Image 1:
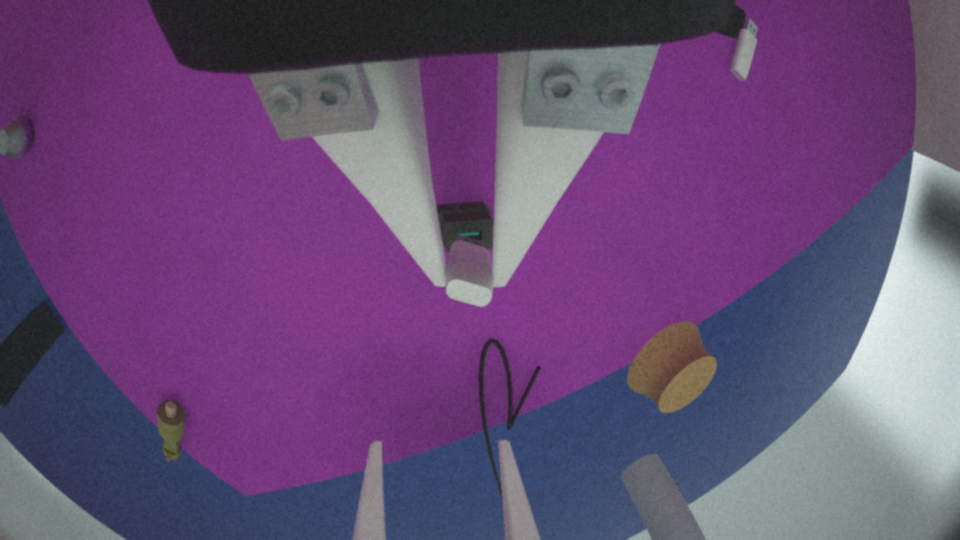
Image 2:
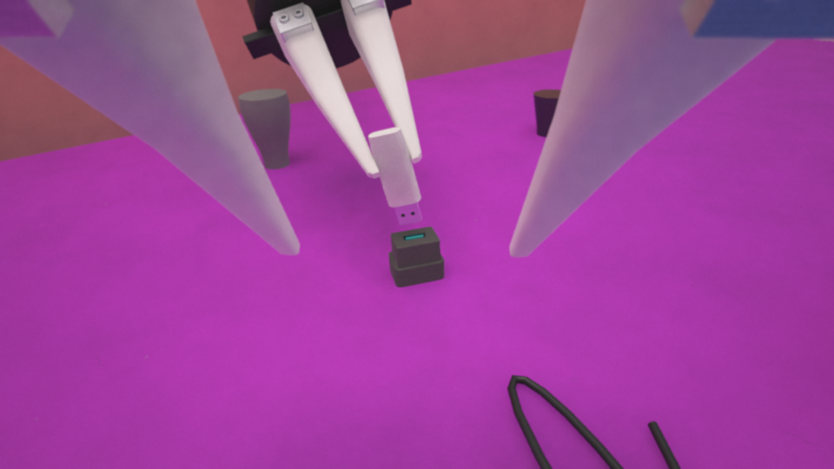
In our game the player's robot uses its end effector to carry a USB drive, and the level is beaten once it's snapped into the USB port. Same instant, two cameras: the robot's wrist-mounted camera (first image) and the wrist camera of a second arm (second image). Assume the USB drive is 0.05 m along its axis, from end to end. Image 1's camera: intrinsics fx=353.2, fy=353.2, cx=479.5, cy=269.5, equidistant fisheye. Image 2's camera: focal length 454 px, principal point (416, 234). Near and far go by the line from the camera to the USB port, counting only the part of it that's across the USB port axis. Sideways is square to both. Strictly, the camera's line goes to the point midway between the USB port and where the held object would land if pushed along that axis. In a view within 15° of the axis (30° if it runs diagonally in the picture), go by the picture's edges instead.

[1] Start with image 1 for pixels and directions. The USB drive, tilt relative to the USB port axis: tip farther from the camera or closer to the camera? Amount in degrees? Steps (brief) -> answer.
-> Tip at (470, 242)
30 mm back along its center line: (469, 268)
If it were straight, that would be at (484, 271)
The difference has a component of 8.7 px closer to the camera
At about 2.2 px/mm, that's 8.7 / 2.2 = 4.0 mm
Its rear end leans asin(4.0 / 30) = 8° that way, so its tip points farther from the camera
Answer: farther, 8°

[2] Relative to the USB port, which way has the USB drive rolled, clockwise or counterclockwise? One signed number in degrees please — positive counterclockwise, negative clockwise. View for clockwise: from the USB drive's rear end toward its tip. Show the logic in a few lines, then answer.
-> Across its tip, its midline runs from (458, 238) to (482, 246)
Matched to the USB port, that would run from (457, 242) to (483, 242)
So it's rolled about 19° clockwise
Answer: -19

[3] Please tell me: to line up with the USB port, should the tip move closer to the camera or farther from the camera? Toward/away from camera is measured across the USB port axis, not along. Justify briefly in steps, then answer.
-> Image 1: tip at (470, 242), USB port at (469, 236)
Image 2: tip at (411, 221), USB port at (414, 236)
Let g be the gap along the axis, d the offset away from image 1's camera, and s the offset to the right in image 1
s ≈ -1.1 mm
In image 1 it looks 2.6 mm out along the axis: 0.42 g + 0.91 d + 0.01 s = 2.6
In image 2 it looks 7.9 mm out along the axis: 0.86 g - 0.41 d + 0.31 s = 7.9
Solving: g = 9.0 mm, d = -1.3 mm
Answer: farther

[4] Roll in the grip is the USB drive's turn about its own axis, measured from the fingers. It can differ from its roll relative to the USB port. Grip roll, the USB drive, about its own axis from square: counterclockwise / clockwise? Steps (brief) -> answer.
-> Across its tip, its midline runs from (458, 238) to (482, 246)
Square in the fingers, that would run from (457, 242) to (483, 242)
So it's rolled about 19° clockwise
Answer: clockwise

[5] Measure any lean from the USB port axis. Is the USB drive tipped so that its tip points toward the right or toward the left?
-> Its tip points toward the right.

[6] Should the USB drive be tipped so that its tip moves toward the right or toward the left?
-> Its tip should move toward the left.
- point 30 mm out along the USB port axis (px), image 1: (483, 263)
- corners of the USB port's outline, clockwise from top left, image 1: (457, 232), (482, 230), (482, 239), (457, 242)
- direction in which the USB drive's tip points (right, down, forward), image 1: [-0.02, -0.42, 0.91]
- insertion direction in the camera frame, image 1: [-0.22, -0.46, 0.86]
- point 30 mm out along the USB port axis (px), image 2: (412, 185)
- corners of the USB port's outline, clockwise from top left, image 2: (402, 236), (424, 232), (427, 236), (404, 240)
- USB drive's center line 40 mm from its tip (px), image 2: (390, 151)
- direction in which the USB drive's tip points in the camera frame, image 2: [0.25, 0.83, 0.50]
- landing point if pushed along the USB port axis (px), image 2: (411, 236)
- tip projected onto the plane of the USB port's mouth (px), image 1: (466, 235)
